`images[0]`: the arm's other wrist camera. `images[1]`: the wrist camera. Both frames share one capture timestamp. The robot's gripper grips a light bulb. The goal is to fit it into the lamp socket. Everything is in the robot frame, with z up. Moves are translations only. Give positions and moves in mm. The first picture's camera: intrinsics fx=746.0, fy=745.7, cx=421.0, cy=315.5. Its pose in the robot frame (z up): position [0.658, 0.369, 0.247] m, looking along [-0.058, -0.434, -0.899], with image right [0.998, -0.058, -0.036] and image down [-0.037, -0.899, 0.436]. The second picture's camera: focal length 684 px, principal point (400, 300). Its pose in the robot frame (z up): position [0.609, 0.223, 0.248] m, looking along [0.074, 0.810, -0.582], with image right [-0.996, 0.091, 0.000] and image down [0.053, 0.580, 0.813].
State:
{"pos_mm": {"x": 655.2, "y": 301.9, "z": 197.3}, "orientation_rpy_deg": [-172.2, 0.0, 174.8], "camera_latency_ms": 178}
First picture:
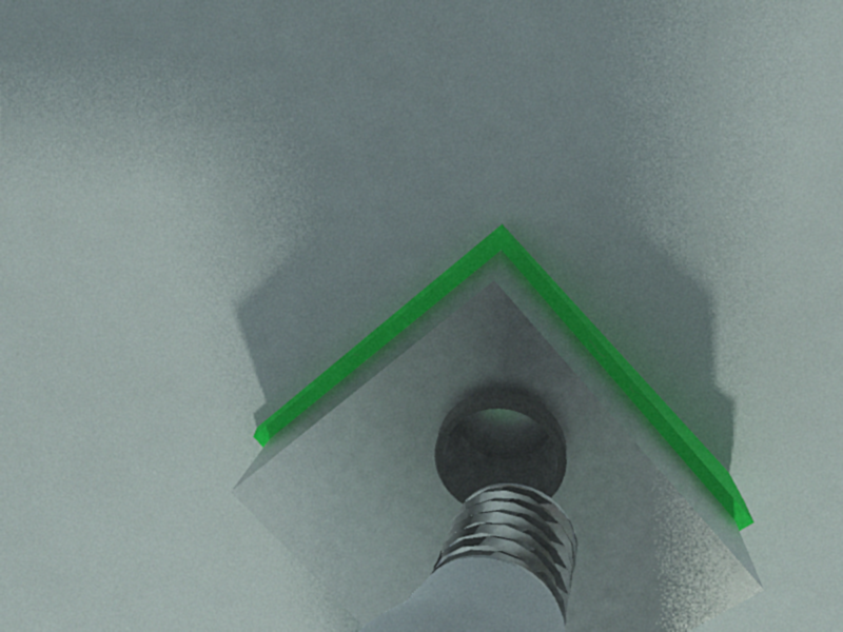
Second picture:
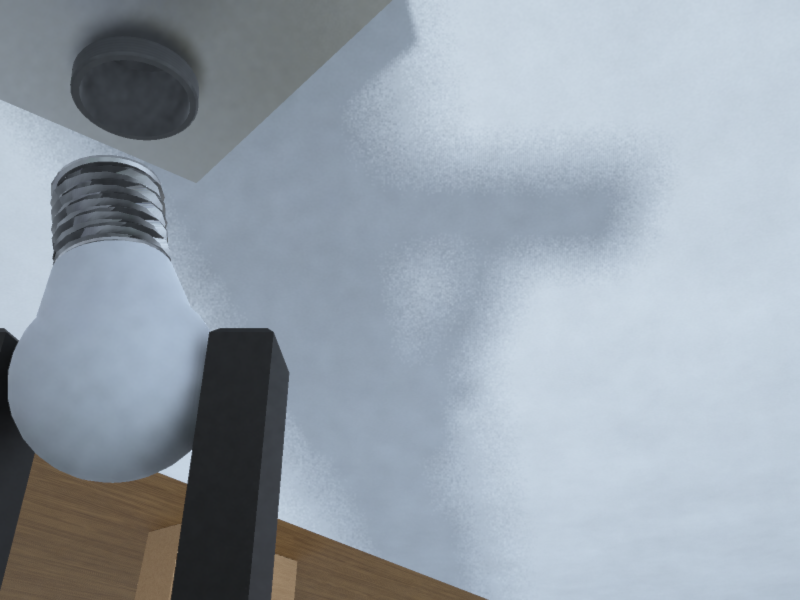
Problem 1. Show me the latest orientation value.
[-172.2, 0.0, 174.8]

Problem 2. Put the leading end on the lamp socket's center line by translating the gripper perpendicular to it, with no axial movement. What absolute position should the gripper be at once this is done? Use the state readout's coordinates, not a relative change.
{"x": 652.0, "y": 302.4, "z": 196.9}

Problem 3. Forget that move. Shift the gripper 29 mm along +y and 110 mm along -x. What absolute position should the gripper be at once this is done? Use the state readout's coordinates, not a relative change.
{"x": 545.2, "y": 330.9, "z": 197.3}
